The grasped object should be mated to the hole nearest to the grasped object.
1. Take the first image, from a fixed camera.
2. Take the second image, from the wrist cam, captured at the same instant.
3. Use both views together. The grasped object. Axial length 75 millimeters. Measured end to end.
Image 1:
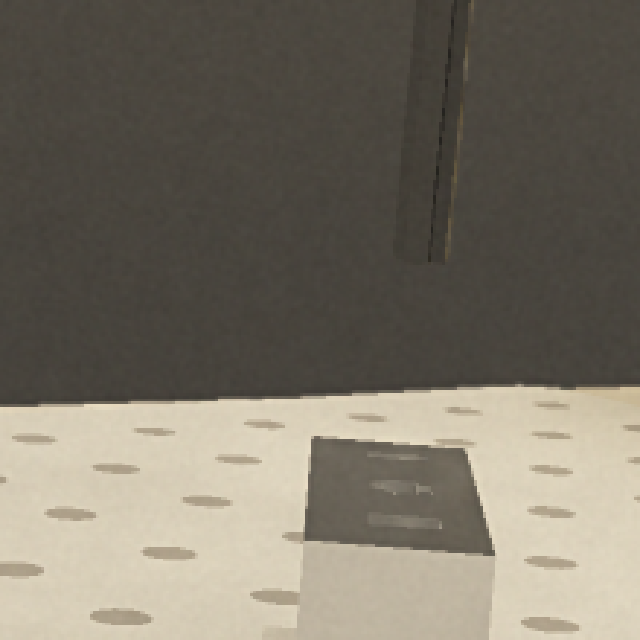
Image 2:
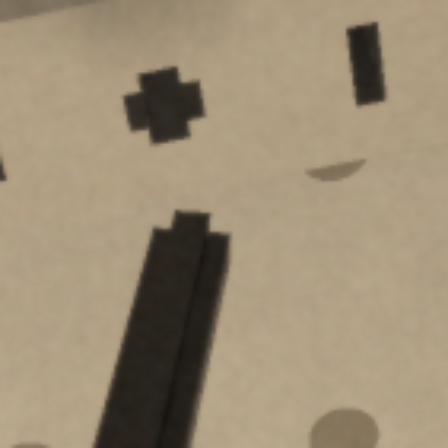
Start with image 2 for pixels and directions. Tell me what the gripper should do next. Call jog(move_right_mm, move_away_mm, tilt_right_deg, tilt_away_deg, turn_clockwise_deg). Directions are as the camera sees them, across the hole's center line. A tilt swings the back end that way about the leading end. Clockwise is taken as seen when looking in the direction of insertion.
jog(-1.0, 0.0, 11, -1, -12)
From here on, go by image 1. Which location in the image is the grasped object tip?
(420,259)
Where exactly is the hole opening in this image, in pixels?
(400,486)
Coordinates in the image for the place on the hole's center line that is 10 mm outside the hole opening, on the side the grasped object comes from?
(406,414)
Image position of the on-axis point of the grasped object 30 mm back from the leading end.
(441,45)
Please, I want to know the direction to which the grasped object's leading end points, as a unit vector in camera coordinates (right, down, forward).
[-0.09, 0.97, 0.23]
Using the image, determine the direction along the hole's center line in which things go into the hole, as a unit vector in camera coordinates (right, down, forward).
[-0.08, 1.00, 0.04]
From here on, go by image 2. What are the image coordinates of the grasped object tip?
(192,244)
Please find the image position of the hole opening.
(164,106)
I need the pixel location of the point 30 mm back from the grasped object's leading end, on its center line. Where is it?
(146,431)
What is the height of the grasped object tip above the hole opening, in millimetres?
31 mm
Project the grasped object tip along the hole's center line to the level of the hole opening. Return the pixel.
(173,104)
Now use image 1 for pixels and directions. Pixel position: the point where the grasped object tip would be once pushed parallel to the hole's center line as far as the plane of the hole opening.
(401,485)
